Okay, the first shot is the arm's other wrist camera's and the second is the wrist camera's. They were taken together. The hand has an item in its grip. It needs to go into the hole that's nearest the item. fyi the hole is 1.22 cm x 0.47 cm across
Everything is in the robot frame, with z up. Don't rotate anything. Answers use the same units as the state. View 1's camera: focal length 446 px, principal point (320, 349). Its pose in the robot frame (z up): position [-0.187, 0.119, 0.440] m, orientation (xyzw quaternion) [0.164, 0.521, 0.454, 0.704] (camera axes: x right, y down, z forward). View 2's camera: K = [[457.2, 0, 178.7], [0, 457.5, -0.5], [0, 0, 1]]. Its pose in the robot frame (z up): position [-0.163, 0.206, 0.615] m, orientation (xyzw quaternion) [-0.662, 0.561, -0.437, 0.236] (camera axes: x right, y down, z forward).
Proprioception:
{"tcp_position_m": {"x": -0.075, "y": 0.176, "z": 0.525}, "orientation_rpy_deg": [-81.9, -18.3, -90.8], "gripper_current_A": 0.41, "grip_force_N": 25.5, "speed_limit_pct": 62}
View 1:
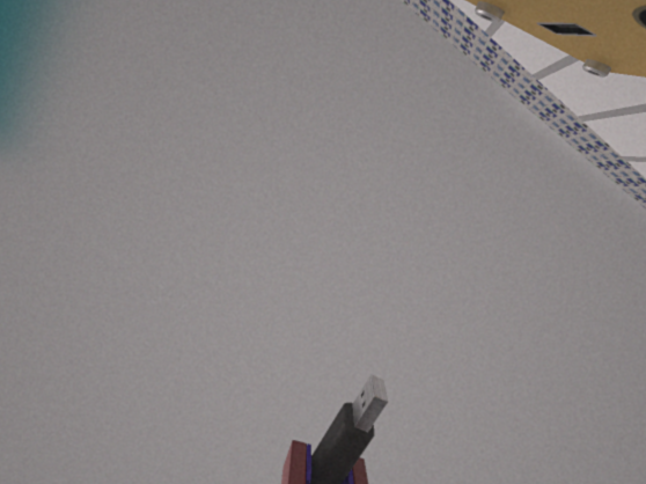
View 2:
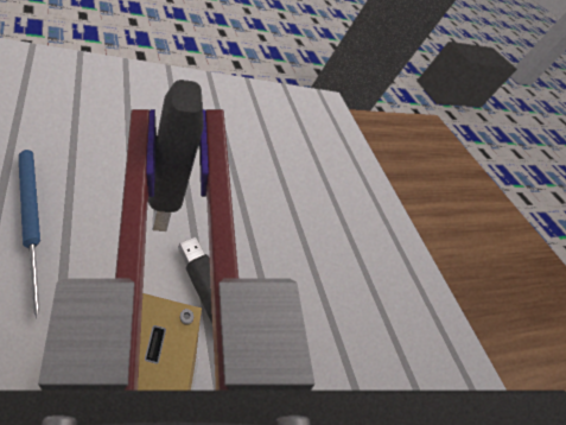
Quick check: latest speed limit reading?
62%

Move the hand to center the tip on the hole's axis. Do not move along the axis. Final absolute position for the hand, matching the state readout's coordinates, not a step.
{"x": -0.070, "y": 0.176, "z": 0.525}
